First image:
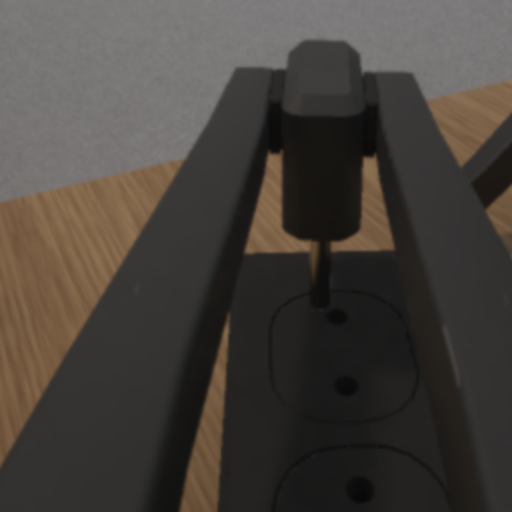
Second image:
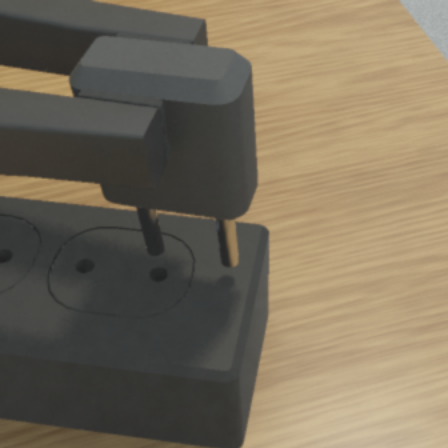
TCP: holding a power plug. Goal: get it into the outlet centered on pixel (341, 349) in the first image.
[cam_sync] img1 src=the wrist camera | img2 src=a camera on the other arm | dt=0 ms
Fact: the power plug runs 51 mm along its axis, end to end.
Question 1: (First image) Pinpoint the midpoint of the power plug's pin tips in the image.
[320, 273]
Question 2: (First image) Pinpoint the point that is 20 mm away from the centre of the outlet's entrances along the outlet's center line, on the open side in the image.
[345, 263]
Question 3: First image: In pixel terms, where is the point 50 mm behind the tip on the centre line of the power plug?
[324, 68]
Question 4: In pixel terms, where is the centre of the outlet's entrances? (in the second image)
[121, 270]
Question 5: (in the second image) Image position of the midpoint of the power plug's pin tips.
[192, 256]
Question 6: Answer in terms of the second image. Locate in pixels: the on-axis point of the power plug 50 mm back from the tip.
[158, 61]
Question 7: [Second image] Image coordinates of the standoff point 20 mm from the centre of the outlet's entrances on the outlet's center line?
[105, 209]
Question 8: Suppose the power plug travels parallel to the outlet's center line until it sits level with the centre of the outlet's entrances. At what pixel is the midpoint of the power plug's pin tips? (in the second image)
[194, 269]
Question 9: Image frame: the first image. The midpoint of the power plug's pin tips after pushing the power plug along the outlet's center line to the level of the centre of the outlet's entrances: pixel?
[319, 290]
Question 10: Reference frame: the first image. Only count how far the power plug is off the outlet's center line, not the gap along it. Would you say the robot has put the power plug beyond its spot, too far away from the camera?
Yes
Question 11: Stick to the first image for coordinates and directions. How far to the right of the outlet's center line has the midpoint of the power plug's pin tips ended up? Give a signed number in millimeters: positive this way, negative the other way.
-5.1
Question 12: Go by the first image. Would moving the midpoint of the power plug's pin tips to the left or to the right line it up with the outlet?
Right
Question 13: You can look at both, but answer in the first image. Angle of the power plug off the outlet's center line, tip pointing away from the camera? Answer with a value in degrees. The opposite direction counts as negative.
2.2
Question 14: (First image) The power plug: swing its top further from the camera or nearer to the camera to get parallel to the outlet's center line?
Further
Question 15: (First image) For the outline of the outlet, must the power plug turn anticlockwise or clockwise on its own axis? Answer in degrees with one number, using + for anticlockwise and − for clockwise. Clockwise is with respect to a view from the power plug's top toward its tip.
4.7
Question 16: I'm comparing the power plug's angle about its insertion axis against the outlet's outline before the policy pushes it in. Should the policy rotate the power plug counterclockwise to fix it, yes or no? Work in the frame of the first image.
Yes.
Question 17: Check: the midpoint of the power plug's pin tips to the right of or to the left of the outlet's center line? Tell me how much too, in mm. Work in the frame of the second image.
Right, 17.9 mm
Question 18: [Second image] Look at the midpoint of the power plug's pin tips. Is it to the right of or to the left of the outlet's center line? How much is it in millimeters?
Right, 17.9 mm
